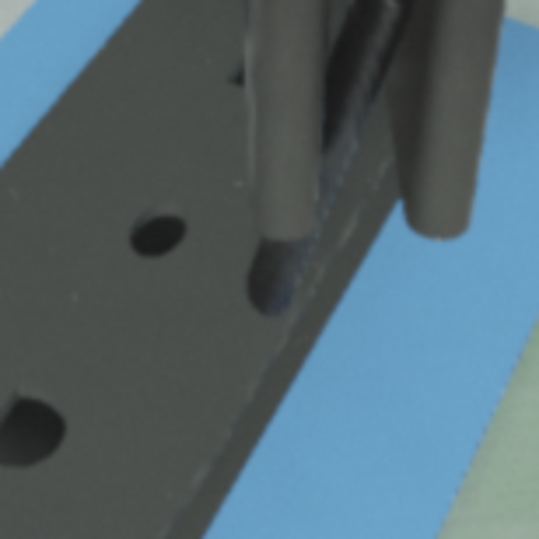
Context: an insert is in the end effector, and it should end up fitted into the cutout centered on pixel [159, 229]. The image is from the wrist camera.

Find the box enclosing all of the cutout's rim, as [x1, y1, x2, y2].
[130, 202, 188, 257]

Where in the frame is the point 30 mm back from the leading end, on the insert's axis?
(351, 80)

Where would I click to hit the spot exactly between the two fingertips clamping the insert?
(350, 151)

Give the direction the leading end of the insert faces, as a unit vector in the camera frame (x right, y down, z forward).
[-0.21, 0.69, 0.70]

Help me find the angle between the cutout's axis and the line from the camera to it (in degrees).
38.6°

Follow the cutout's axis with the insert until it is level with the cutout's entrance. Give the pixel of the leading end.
(263, 332)

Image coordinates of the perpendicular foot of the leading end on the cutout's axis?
(160, 185)

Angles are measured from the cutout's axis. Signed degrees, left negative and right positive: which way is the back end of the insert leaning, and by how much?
+10.0°

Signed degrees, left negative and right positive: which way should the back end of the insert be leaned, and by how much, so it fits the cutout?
-10.0°

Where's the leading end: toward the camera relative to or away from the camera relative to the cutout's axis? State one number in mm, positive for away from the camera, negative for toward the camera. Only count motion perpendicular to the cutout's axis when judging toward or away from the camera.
-13

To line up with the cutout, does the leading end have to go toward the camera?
no

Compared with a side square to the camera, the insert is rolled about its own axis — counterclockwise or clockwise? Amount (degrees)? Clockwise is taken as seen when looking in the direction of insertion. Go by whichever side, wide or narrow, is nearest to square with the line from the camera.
counterclockwise, 18.4°

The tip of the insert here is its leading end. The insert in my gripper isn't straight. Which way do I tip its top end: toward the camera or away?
Toward the camera.

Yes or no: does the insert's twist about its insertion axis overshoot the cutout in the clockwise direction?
No
